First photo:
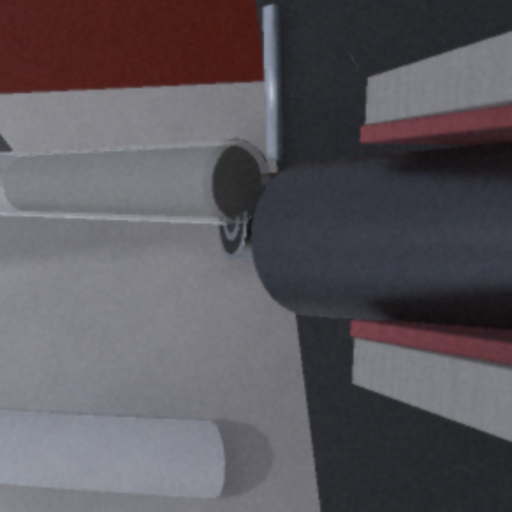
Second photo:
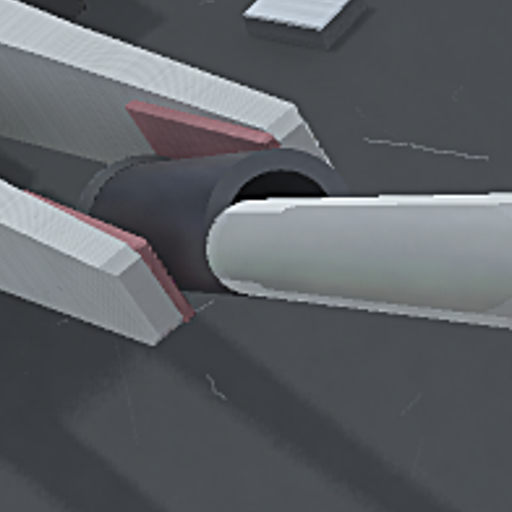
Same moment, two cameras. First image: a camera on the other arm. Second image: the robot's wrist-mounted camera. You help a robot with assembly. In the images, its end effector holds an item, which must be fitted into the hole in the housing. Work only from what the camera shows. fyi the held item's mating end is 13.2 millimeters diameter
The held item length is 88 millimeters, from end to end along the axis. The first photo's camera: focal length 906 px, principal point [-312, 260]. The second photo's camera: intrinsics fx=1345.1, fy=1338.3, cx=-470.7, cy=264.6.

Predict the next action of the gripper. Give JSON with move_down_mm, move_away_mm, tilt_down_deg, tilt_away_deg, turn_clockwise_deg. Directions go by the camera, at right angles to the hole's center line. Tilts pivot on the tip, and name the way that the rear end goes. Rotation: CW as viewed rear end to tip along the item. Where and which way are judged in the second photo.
{"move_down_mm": -3.3, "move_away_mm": 8.8, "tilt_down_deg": -1, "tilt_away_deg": 4, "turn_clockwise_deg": 0}

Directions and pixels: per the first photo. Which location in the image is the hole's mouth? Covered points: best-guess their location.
[311, 238]

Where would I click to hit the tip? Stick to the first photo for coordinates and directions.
[241, 181]

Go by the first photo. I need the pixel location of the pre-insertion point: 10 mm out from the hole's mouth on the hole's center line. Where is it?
[250, 239]

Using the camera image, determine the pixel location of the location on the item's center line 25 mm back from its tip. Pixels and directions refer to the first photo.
[115, 182]

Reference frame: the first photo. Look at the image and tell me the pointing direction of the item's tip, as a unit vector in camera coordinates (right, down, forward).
[0.32, 0.07, -0.94]

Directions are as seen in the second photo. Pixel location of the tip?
[252, 247]

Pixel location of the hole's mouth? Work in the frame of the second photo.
[280, 223]

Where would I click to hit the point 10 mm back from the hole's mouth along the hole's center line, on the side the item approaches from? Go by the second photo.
[321, 223]

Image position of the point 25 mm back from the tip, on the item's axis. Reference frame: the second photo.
[348, 252]

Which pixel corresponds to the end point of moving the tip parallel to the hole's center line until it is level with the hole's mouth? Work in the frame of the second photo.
[220, 246]

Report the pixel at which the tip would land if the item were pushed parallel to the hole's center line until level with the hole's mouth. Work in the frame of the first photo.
[294, 176]

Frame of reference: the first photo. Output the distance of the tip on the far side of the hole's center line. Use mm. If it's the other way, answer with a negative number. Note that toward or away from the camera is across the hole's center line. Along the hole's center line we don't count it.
-3

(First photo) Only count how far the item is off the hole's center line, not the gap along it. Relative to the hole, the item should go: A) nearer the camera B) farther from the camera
B
